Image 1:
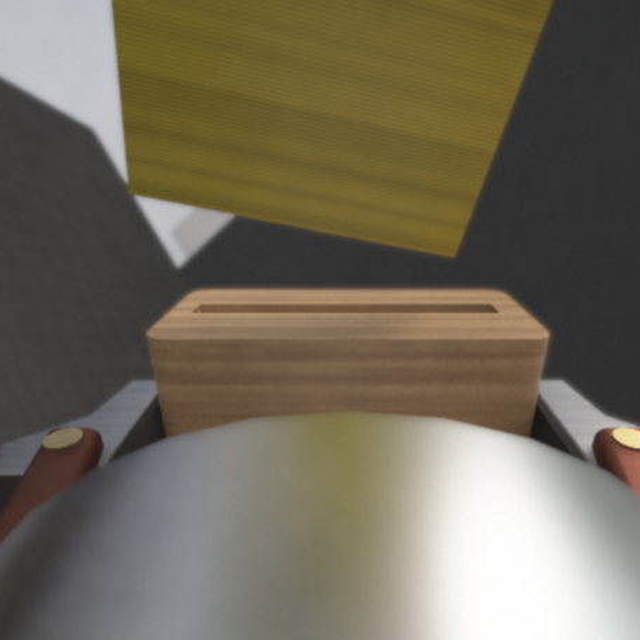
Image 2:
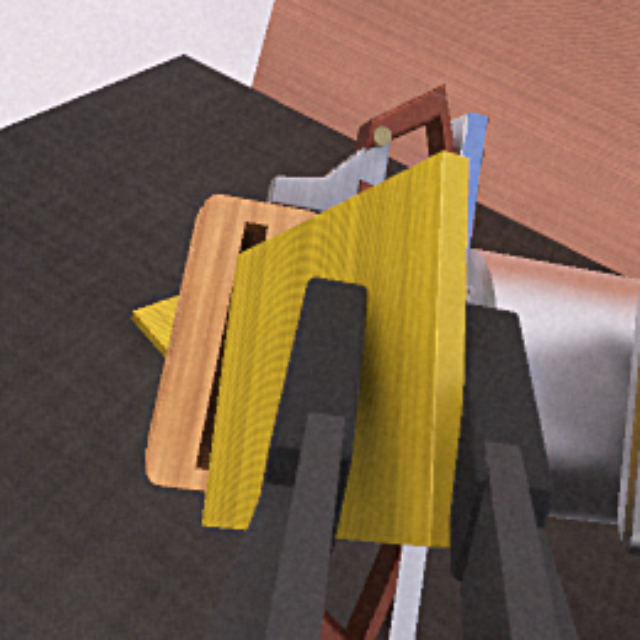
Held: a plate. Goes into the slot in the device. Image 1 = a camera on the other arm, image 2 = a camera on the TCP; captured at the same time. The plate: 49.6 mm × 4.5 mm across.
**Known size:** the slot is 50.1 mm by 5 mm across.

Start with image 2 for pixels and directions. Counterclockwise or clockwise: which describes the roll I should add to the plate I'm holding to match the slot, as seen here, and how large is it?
Clockwise, 1.9°.
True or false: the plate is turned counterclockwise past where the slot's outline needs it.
True
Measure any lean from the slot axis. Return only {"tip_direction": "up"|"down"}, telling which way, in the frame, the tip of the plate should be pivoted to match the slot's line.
{"tip_direction": "up"}
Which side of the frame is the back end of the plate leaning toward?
Right
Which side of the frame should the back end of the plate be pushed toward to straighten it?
Left
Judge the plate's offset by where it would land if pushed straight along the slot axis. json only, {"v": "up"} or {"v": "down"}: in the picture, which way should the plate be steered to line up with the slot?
{"v": "up"}
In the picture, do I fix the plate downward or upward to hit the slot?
Fix it upward in the picture.
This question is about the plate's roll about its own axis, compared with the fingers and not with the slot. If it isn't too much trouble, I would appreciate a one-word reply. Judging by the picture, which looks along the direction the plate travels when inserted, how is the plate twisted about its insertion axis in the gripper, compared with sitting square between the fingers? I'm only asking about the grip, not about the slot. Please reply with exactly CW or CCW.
CCW
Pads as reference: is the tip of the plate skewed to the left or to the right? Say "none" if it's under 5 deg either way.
Left
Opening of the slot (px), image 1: x=345, y=308
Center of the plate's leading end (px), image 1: x=300, y=222
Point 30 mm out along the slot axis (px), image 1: x=344, y=102
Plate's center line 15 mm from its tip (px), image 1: x=315, y=116
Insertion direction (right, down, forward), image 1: [0.00, 0.90, 0.43]
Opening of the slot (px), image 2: x=232, y=342
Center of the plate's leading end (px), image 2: x=230, y=383
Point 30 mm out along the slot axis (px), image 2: x=245, y=352
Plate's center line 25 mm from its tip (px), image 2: x=283, y=371
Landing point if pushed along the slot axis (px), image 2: x=225, y=377
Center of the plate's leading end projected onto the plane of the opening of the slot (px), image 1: x=303, y=308
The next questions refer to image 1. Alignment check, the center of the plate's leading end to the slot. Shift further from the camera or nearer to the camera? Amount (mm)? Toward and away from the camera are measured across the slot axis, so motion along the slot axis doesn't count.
0 mm
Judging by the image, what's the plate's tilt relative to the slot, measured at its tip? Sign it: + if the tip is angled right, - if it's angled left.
-10.9°
